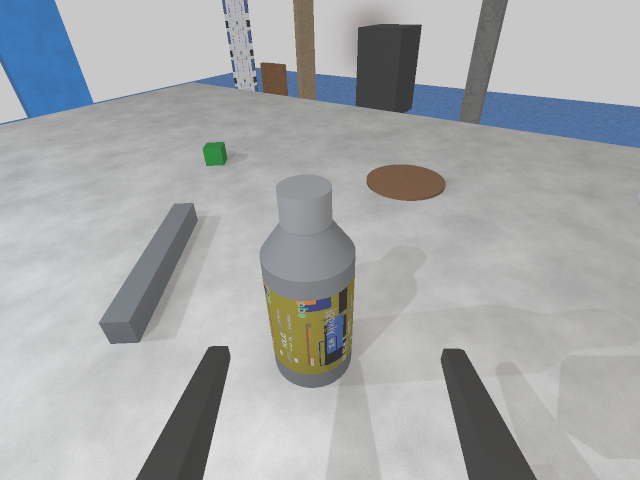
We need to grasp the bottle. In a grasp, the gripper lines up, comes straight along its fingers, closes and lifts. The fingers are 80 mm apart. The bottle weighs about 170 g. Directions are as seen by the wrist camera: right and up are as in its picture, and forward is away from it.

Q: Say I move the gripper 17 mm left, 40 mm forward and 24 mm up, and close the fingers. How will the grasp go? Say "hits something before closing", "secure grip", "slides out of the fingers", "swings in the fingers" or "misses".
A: misses

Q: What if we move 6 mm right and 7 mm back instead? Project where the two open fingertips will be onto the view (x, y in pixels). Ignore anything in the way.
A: [239, 357] and [464, 360]

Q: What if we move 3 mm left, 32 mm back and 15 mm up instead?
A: [189, 334] and [469, 337]
